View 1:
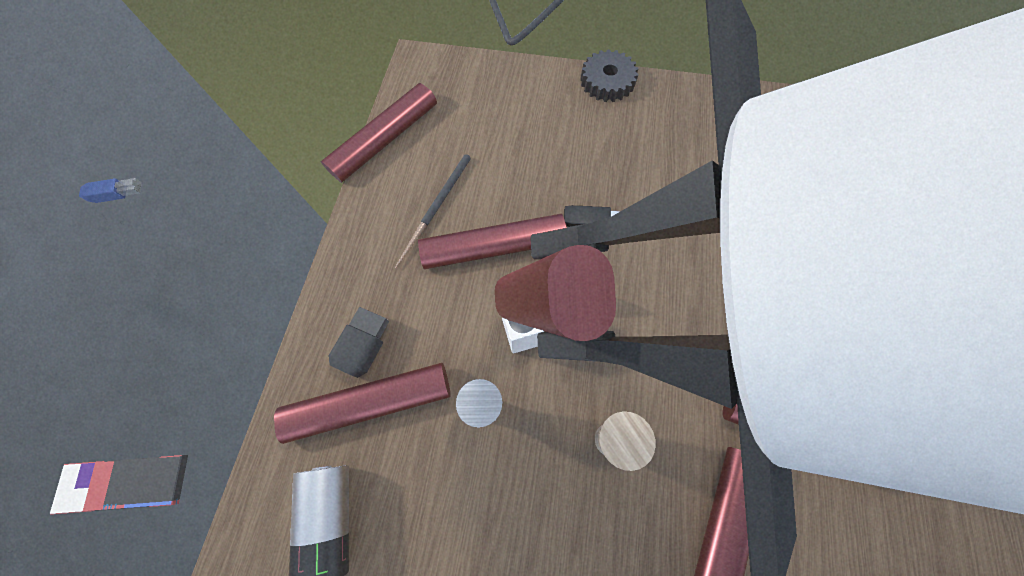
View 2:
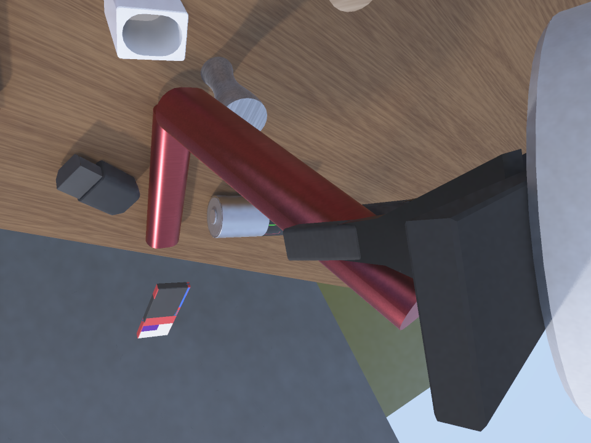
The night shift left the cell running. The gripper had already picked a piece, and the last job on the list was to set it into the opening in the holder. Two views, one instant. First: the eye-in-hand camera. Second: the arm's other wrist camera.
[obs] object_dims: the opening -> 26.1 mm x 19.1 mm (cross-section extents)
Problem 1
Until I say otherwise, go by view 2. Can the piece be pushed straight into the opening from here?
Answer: No. Swing the piece's back end 20.8° left and 3.6° closer to the camera, pivoting on its tip. Turn it 11.2° counterclockwise, as seen from its back end. Move the piece 6.9 mm closer to the camera. Then push it straight in.
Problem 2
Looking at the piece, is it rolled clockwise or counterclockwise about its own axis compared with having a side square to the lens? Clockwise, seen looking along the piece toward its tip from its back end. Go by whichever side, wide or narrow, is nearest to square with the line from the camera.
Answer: Counterclockwise
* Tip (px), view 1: (511, 297)
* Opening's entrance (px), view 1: (521, 314)
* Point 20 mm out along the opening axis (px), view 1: (521, 305)
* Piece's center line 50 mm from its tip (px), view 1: (530, 296)
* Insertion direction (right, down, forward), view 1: [0.02, 0.35, 0.94]
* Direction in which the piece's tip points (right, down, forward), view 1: [-0.16, 0.03, 0.99]
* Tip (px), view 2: (183, 109)
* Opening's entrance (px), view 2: (153, 35)
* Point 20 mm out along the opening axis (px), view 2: (162, 58)
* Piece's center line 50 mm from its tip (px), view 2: (267, 174)
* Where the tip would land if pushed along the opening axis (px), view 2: (158, 49)
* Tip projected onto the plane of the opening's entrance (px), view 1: (513, 321)
